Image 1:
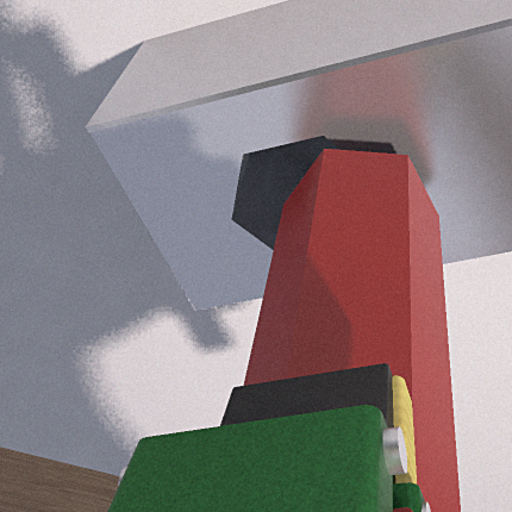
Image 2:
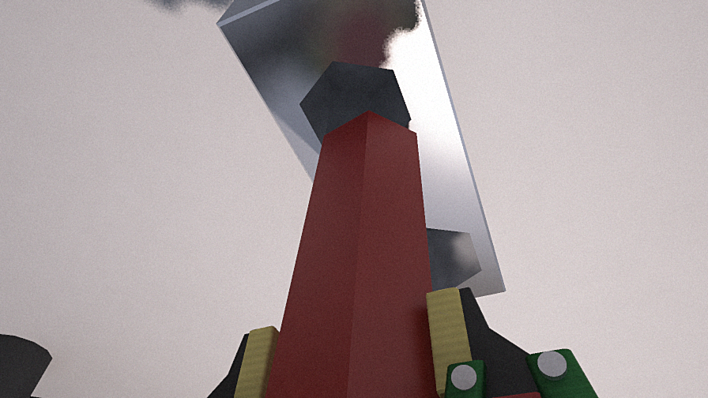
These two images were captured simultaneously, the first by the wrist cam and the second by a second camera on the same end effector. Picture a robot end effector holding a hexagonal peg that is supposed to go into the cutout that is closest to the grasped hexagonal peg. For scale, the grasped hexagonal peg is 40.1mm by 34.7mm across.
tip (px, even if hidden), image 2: (371, 154)
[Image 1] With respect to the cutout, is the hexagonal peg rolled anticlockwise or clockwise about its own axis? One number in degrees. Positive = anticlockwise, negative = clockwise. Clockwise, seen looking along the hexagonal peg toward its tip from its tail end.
-18
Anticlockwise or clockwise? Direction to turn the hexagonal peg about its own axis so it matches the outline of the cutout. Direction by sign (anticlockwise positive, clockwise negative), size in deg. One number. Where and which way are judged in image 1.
18
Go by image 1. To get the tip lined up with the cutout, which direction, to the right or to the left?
left
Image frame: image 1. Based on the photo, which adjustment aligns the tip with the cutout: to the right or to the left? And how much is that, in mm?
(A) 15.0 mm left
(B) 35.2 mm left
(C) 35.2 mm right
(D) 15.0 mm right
A
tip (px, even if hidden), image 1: (361, 207)
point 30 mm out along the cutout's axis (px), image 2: (353, 158)
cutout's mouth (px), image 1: (305, 204)
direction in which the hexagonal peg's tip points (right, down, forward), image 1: [0.06, -0.68, 0.73]
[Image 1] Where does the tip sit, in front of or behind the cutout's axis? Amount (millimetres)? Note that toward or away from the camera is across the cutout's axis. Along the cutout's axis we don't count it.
in front, 5.5 mm
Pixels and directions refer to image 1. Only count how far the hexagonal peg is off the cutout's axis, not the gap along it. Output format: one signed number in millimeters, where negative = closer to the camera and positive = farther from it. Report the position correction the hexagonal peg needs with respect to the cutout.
5.5
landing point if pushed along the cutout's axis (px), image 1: (361, 191)
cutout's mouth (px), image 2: (355, 111)
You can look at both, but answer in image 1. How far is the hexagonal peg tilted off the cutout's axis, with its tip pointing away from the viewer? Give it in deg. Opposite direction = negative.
-2
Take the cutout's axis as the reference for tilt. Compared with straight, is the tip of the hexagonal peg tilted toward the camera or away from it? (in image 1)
The tip is tilted 2° toward the camera.
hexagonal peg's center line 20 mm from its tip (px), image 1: (357, 258)
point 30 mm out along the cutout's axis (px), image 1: (295, 277)
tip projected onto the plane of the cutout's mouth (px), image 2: (371, 144)
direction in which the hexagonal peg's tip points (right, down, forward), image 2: [0.06, -0.64, 0.77]
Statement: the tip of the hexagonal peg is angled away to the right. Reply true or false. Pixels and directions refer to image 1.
true
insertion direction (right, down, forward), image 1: [0.02, -0.66, 0.75]
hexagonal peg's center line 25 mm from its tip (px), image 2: (368, 195)
